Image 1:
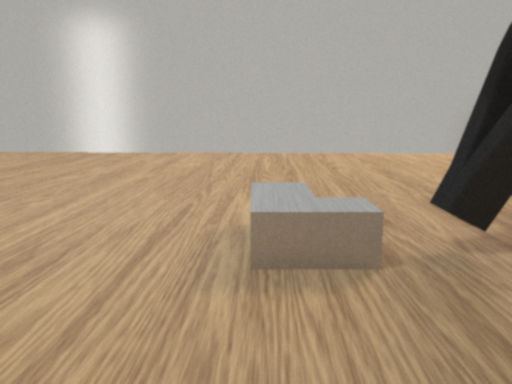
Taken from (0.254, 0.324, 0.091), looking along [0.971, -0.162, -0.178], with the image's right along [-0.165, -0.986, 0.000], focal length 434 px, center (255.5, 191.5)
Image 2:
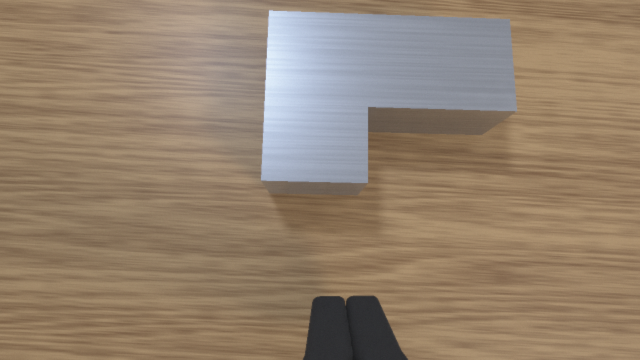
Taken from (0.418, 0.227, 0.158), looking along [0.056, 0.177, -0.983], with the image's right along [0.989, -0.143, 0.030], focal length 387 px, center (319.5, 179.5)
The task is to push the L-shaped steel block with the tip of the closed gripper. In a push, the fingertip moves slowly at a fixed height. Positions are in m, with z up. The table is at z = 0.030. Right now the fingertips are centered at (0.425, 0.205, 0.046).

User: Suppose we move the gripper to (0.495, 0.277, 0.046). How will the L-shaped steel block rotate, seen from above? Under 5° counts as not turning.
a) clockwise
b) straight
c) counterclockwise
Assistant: c

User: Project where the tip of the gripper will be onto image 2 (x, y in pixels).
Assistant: (524, 58)

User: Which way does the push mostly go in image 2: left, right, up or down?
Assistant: up

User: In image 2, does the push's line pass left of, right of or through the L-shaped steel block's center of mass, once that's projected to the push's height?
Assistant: Right of it
